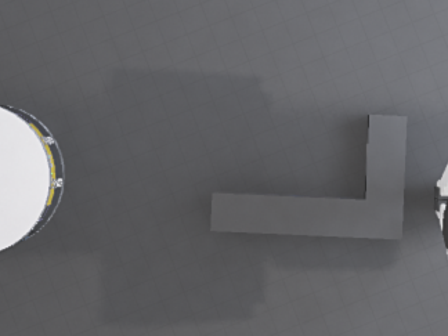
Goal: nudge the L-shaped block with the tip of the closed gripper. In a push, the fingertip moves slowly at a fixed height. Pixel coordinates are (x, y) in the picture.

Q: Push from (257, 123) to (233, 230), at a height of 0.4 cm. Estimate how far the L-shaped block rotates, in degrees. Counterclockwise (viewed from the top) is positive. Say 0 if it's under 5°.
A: 24
